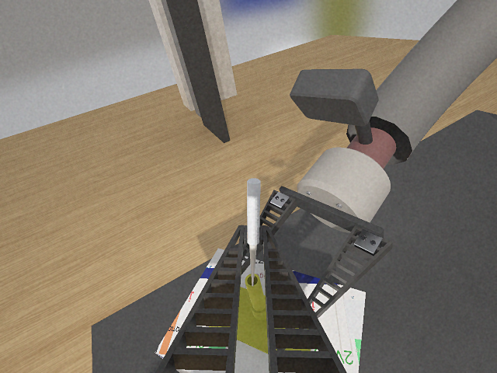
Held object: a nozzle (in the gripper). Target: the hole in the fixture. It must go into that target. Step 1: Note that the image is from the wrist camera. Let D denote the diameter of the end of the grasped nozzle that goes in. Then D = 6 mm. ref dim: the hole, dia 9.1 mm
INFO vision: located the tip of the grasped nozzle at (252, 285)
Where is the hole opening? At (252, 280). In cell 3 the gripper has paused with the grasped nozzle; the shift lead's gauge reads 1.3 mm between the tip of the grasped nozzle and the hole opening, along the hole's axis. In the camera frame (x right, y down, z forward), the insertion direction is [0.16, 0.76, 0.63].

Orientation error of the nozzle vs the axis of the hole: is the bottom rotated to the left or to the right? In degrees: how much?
13° left

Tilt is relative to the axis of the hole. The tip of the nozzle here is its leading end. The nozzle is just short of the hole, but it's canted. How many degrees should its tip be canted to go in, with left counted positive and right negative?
-13°

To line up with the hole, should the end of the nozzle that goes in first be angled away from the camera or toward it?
away

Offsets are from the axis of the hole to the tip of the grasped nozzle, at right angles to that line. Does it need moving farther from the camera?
Yes.

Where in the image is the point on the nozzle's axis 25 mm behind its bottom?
(252, 261)

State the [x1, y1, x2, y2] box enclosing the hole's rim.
[247, 275, 257, 285]

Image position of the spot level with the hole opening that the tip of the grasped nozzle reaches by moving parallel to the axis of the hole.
(252, 286)
